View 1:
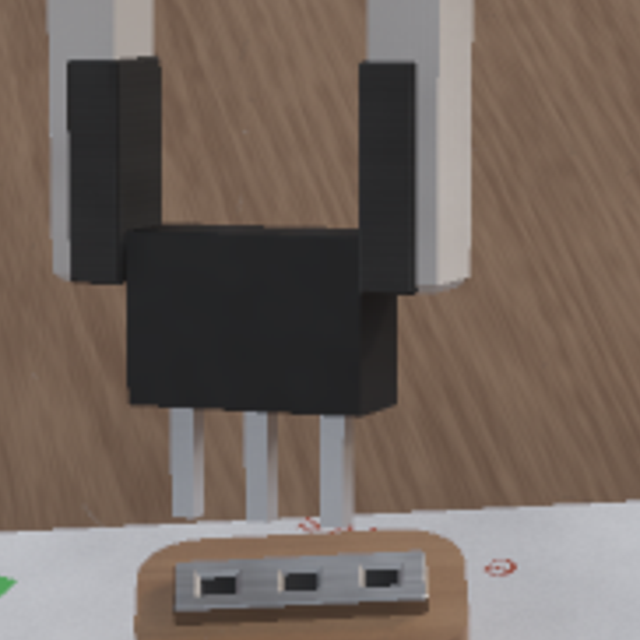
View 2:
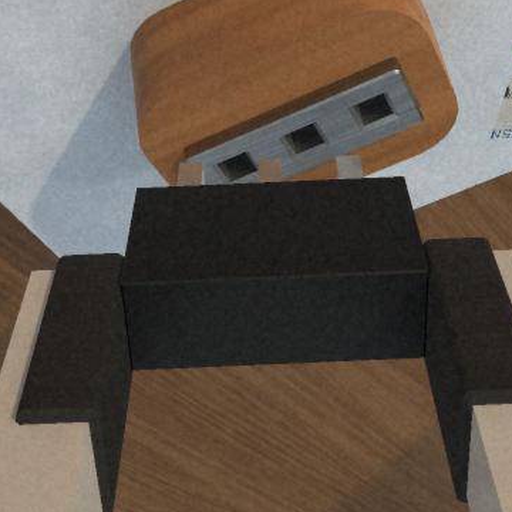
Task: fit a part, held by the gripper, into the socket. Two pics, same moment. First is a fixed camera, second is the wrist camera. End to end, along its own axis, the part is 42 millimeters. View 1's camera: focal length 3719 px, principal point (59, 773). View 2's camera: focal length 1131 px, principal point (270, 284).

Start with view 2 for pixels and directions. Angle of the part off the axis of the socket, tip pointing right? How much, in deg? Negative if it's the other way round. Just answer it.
3

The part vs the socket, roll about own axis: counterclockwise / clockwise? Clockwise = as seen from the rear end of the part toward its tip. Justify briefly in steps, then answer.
Across its tip, its midline runs from (180, 173) to (359, 165)
Matched to the socket, that would run from (190, 205) to (351, 132)
So it's rolled about 24° clockwise
So: Clockwise

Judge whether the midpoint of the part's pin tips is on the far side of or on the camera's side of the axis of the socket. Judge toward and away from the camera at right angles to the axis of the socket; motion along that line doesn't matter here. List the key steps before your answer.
View 2: tip at (269, 169), socket at (304, 142)
View 1: tip at (261, 520), socket at (299, 578)
Let g be the gap along the axis, d the offset away from view 2's camera, and s the offset to the right in view 2
s ≈ -6.3 mm
In view 2 it looks 2.9 mm out along the axis: 0.73 g + 0.69 d + 0.02 s = 2.9
In view 1 it looks 8.8 mm out along the axis: 0.85 g - 0.51 d - 0.16 s = 8.8
Solving: g = 7.2 mm, d = -3.2 mm
So: Camera's side

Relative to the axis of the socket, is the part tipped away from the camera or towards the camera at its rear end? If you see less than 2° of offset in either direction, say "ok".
Towards
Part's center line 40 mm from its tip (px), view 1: (260, 246)
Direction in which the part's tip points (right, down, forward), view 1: [0.02, 0.97, 0.23]
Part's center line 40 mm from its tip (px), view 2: (276, 312)
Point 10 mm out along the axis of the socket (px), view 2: (315, 188)
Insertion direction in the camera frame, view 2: [-0.14, -0.79, 0.60]
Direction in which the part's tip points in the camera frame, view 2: [-0.02, -0.53, 0.85]
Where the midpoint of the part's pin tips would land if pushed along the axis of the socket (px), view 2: (263, 136)
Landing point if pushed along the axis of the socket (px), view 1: (264, 562)
